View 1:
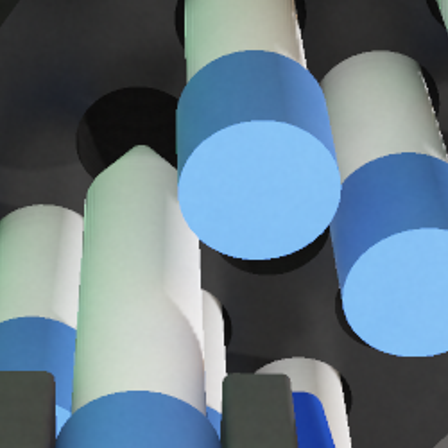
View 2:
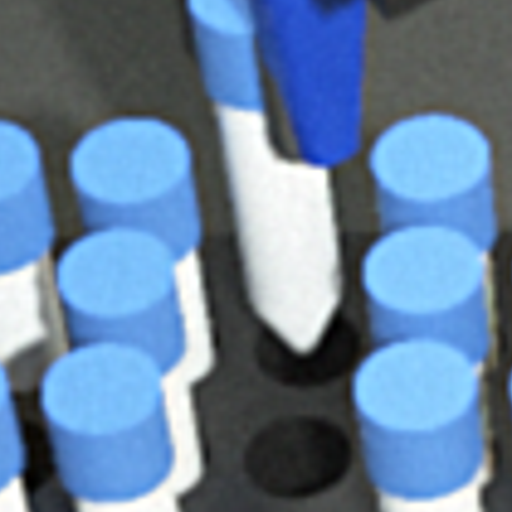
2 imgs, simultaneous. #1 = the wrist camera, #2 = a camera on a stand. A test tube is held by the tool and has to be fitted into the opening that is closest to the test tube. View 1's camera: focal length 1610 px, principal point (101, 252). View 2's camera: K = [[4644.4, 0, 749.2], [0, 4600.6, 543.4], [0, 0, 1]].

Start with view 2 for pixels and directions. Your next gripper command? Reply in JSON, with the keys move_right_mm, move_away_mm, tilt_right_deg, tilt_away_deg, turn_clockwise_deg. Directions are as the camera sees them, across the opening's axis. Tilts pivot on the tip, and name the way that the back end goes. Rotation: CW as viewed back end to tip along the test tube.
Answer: {"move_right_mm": 0.4, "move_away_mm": 0.6, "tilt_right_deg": 0, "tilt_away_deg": 0, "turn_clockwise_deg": 0}
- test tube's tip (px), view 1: (141, 156)
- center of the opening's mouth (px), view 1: (138, 142)
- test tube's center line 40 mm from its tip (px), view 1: (138, 412)
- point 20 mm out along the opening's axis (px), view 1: (136, 251)
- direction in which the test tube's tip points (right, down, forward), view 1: [0.03, -0.55, 0.83]
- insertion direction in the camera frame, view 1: [0.03, -0.55, 0.84]
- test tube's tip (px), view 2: (303, 341)
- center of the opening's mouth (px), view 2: (307, 347)
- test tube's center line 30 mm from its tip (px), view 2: (276, 166)
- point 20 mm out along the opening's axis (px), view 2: (290, 232)
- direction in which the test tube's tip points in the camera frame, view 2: [0.02, 0.62, 0.78]
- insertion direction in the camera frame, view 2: [0.02, 0.62, 0.78]
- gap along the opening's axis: 1.8 mm
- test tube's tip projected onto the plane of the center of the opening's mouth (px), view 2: (304, 351)
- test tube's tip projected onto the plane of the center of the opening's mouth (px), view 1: (141, 148)
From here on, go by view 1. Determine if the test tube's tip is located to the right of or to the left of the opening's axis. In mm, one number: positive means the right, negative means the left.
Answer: 0.4
